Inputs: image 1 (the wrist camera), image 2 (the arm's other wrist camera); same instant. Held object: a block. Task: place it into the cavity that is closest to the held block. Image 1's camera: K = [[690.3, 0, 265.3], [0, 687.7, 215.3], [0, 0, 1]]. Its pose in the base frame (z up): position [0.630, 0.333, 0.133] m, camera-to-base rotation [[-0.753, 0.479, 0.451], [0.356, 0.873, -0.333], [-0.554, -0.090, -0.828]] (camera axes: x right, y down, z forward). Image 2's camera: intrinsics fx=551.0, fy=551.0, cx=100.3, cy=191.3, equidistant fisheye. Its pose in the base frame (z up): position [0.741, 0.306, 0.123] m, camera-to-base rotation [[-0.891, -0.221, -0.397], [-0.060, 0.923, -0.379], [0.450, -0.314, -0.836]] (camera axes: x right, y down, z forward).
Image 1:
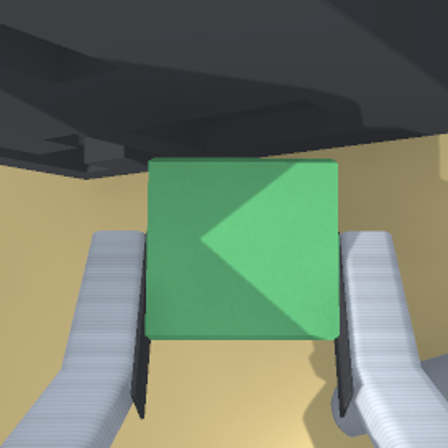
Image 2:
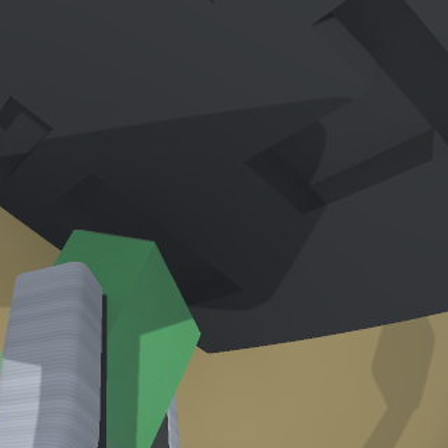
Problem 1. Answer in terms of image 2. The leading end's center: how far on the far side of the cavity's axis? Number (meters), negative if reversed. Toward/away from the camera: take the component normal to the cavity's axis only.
-0.0034
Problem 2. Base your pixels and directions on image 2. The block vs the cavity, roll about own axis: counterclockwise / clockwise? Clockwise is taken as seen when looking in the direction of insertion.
Clockwise
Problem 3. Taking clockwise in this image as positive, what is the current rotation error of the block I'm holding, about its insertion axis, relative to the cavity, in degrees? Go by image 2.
+35°
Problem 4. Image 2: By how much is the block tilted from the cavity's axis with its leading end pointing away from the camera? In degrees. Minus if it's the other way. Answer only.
0
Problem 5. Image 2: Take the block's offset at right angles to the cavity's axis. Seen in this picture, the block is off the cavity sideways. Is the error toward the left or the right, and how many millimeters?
Toward the right, 3.6 mm
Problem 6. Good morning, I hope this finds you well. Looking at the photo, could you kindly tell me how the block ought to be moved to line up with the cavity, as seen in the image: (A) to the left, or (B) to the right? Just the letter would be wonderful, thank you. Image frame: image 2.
A
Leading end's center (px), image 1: (243, 166)
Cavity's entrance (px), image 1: (248, 130)
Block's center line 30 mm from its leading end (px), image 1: (242, 330)
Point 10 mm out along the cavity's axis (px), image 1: (248, 181)
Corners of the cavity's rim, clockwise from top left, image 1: (127, 130), (305, 99), (371, 129), (206, 152)
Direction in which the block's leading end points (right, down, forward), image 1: [0.00, -0.99, 0.11]
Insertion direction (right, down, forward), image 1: [0.00, -0.99, 0.11]
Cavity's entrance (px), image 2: (140, 250)
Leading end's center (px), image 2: (143, 282)
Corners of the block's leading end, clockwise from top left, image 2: (81, 229), (154, 241), (197, 327), (135, 313)
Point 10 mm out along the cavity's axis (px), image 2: (120, 289)
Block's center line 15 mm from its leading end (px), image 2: (111, 347)
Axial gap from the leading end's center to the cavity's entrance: 0.0080 m
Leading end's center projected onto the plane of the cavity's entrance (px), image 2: (159, 250)
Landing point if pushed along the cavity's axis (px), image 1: (243, 123)
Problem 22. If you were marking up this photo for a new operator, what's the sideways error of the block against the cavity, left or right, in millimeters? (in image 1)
Left, 0.9 mm
